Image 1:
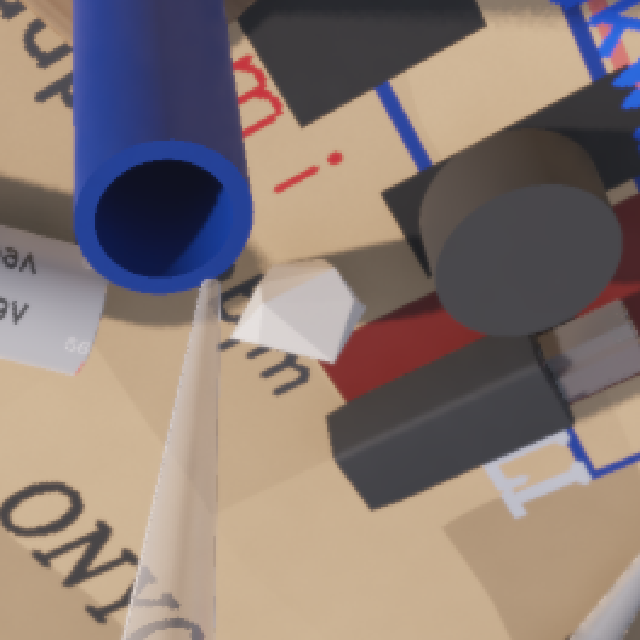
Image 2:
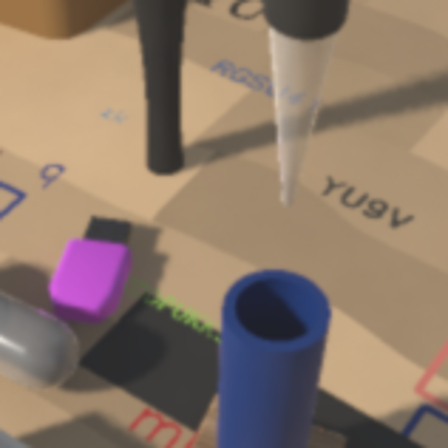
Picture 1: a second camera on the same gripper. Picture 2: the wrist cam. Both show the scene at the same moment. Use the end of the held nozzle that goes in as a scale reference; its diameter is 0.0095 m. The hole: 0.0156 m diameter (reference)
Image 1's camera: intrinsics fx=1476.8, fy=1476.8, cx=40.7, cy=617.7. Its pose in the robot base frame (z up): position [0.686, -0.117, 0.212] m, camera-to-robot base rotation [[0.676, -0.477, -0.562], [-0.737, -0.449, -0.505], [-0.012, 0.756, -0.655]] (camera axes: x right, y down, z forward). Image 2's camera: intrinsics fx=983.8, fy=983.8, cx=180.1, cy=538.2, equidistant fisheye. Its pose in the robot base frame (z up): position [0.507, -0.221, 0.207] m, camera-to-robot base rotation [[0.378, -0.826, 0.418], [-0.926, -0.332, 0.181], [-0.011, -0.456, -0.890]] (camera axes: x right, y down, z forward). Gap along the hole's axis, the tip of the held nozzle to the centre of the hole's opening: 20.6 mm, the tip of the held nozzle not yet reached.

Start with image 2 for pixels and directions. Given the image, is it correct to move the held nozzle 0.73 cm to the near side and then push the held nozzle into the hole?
Not yet. Tilt the held nozzle's back end 16° to the far side, pivoting on its tip. Then make that move, and guide it straight in.
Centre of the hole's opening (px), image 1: [163, 220]
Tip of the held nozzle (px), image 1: [211, 284]
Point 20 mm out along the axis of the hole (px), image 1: [171, 331]
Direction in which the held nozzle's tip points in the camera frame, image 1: [0.14, -0.88, 0.45]
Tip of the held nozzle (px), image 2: [288, 201]
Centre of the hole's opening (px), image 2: [276, 309]
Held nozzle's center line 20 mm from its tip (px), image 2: [294, 137]
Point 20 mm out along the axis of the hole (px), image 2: [284, 233]
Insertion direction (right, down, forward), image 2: [0.01, 0.46, 0.89]
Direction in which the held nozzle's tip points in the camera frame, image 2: [0.05, 0.20, 0.98]
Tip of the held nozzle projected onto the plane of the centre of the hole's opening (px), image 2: [280, 280]
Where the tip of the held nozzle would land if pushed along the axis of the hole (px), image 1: [199, 170]
